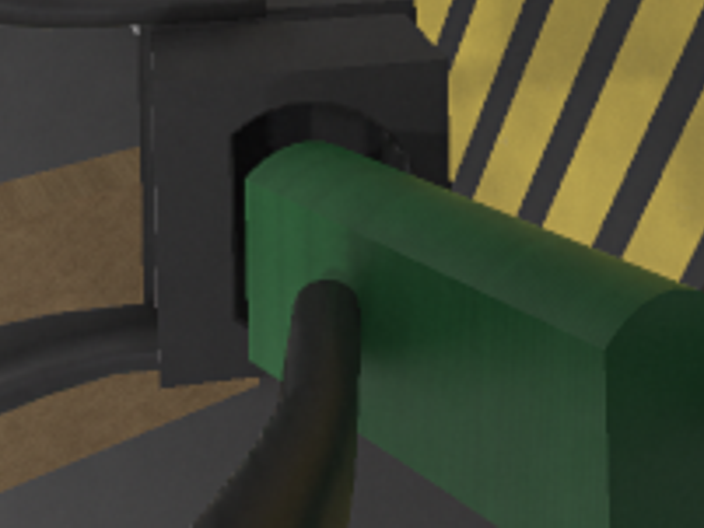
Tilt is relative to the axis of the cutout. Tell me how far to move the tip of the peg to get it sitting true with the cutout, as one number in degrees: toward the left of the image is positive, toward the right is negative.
-27.8°

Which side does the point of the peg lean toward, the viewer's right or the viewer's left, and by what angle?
The viewer's left, 27.8°

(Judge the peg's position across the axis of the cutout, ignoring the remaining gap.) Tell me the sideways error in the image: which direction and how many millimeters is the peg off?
Left, 1.8 mm

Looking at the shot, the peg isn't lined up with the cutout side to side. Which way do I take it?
Right

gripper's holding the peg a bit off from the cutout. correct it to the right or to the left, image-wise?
to the right
